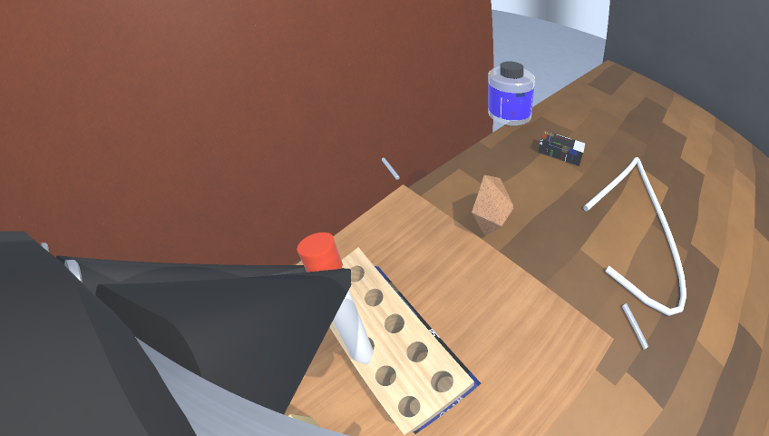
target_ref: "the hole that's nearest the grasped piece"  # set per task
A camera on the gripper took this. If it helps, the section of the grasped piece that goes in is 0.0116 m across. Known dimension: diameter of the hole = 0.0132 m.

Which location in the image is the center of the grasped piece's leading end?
[366, 362]
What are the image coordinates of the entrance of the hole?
[385, 375]
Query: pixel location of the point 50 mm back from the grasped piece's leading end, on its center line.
[338, 300]
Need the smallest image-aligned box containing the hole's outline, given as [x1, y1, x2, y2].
[375, 365, 396, 386]
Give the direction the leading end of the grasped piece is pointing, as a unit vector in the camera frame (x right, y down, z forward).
[0.19, 0.84, 0.51]
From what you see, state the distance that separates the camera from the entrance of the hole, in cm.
19.0 cm
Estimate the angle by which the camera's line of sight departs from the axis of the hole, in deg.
16.8°
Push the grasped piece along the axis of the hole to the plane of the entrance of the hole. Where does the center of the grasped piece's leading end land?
[381, 369]
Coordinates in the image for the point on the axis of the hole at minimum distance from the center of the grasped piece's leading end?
[371, 369]
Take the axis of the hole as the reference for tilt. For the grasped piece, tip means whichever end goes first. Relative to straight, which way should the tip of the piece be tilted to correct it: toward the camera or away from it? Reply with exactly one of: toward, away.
away
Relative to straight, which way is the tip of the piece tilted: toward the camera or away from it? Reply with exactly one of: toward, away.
toward
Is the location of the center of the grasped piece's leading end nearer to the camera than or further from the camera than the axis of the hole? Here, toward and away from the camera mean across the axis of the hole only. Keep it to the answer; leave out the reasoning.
Further
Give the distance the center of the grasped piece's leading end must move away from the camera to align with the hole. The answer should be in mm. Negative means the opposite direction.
-4.0
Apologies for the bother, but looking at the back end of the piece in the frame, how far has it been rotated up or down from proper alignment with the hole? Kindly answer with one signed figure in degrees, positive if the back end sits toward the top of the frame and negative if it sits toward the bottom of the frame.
+20.8°
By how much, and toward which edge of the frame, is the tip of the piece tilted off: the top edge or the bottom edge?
20.8° toward the bottom edge
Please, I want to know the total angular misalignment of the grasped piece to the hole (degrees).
21.6°
